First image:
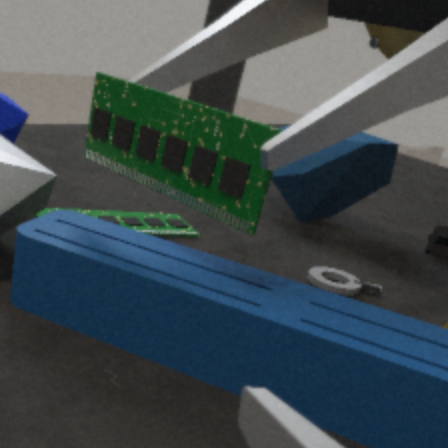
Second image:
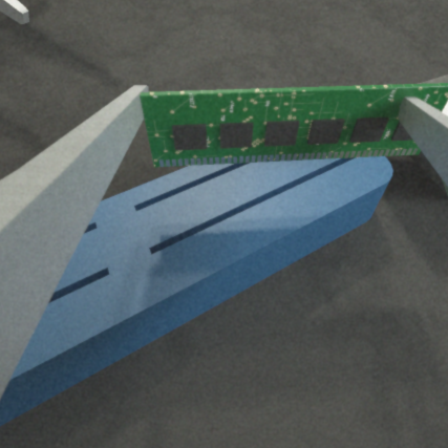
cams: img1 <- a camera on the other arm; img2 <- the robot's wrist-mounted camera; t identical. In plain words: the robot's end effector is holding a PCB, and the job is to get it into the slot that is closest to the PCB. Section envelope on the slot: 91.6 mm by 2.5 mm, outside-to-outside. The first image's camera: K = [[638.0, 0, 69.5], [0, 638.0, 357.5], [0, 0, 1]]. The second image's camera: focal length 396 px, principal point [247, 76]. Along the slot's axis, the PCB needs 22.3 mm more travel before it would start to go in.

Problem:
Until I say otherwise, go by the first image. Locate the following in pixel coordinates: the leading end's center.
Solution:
[158, 191]
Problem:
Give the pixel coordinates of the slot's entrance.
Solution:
[157, 252]
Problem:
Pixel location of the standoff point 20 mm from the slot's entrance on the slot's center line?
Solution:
[168, 202]
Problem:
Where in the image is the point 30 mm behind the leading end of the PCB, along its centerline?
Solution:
[176, 108]
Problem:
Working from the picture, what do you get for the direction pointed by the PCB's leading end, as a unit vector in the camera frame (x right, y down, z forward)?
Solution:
[-0.14, 0.85, 0.51]
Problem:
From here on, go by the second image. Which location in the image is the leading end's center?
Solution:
[289, 159]
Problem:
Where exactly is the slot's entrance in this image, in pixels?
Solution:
[268, 195]
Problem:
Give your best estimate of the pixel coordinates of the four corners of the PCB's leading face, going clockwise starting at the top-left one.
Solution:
[161, 163], [410, 151], [412, 155], [161, 167]
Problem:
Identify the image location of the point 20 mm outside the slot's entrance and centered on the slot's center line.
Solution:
[273, 164]
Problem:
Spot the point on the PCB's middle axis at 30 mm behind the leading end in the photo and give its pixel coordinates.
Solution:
[301, 97]
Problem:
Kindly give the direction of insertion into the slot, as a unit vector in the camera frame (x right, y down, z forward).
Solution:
[-0.04, 0.74, 0.68]
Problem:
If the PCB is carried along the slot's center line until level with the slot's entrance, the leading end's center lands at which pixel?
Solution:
[283, 194]
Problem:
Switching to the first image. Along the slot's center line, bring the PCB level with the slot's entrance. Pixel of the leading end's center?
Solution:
[147, 247]
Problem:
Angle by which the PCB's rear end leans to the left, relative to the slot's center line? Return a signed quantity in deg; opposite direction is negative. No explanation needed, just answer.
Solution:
0
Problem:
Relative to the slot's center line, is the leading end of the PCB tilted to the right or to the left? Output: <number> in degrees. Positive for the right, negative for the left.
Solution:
0
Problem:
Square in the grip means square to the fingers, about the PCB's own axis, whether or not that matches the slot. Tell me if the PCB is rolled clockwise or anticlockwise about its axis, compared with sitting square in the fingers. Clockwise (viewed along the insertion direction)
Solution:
anticlockwise
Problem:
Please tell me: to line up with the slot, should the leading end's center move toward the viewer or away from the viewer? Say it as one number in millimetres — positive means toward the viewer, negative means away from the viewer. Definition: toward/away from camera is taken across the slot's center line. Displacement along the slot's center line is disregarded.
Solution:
4
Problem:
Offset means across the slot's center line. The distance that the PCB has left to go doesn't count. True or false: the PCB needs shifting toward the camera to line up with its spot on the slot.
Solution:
True
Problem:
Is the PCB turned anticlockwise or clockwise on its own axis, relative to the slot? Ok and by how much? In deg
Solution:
clockwise, 23°
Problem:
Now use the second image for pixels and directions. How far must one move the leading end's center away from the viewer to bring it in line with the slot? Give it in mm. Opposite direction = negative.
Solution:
-2
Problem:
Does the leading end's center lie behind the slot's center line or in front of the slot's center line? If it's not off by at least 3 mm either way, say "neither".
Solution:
neither
